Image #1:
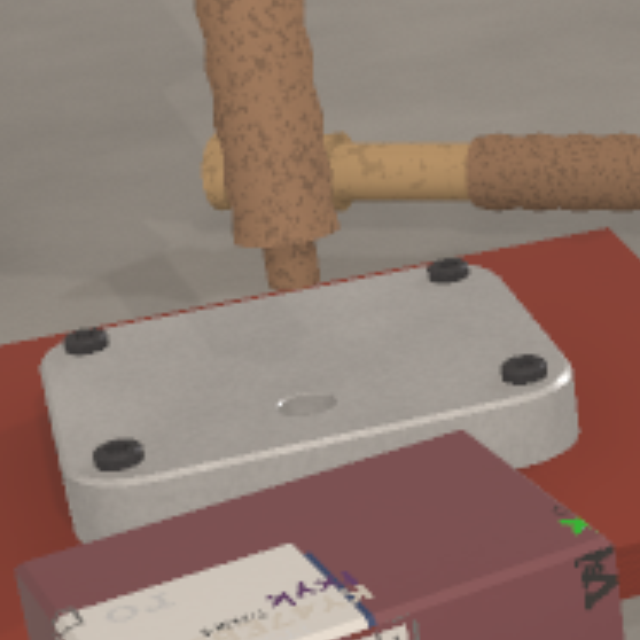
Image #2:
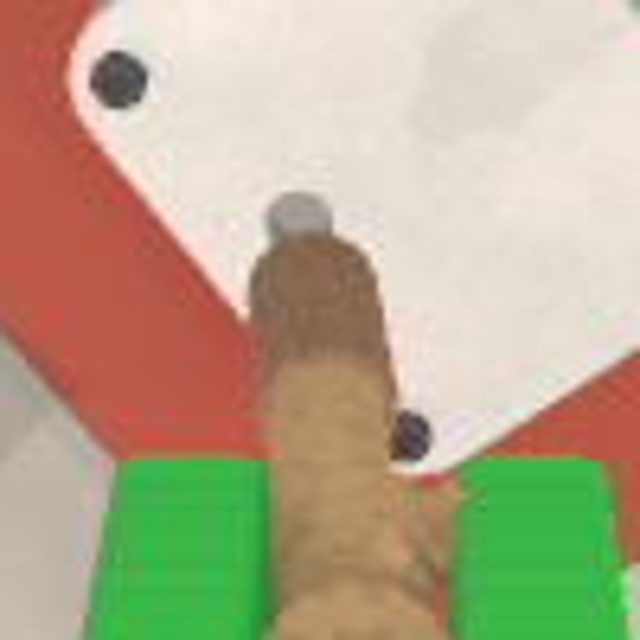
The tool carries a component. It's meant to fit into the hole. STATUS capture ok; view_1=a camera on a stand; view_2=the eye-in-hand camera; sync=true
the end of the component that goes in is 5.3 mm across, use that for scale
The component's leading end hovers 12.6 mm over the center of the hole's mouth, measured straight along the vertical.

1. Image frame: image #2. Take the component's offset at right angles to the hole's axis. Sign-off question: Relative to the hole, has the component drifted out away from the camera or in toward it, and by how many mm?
In toward the camera, 0.7 mm
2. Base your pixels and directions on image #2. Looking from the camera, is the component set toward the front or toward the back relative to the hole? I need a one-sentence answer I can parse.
It is set toward the front.
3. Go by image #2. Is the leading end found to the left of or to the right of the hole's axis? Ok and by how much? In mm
1.8 mm right
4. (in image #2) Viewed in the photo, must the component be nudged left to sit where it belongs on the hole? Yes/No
Yes
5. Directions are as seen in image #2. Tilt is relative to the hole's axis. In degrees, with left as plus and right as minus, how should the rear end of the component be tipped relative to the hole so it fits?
+5°
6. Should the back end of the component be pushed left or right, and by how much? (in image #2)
Left, 5°
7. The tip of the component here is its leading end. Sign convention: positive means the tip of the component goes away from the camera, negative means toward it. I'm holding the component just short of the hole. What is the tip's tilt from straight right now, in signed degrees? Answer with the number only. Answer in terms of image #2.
5
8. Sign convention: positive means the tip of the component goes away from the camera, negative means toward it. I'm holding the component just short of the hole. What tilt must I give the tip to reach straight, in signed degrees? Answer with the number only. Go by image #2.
-5
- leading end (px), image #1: [294, 283]
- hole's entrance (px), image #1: [307, 404]
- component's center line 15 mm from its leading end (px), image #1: [271, 140]
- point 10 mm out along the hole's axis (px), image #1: [292, 314]
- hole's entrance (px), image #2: [299, 224]
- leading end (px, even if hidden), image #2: [310, 274]
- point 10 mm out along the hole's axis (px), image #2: [290, 266]
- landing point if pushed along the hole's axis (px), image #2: [320, 221]
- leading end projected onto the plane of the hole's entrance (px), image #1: [312, 396]
